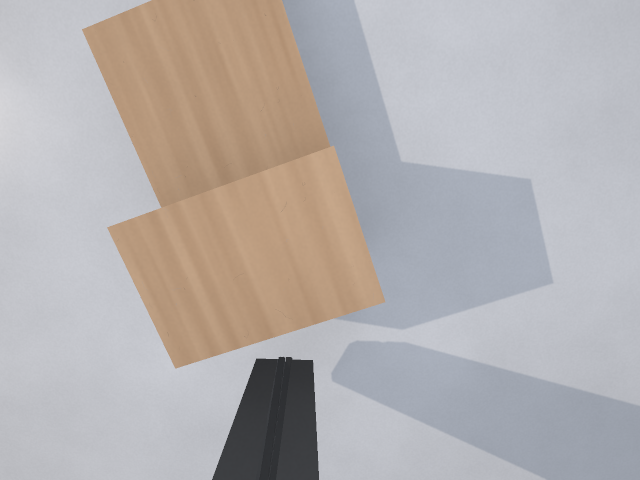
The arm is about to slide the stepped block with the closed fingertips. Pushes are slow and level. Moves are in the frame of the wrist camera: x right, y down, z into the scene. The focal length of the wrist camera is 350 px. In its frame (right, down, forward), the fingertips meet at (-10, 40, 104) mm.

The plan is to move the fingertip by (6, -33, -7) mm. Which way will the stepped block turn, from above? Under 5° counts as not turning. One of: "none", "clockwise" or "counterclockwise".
counterclockwise

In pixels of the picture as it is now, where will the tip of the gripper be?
(306, 265)

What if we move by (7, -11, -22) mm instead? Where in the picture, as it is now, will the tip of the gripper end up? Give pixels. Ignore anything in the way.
(307, 363)

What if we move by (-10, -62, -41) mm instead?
(211, 120)

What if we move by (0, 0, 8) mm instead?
(288, 365)

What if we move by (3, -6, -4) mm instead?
(295, 361)

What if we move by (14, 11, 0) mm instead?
(332, 412)
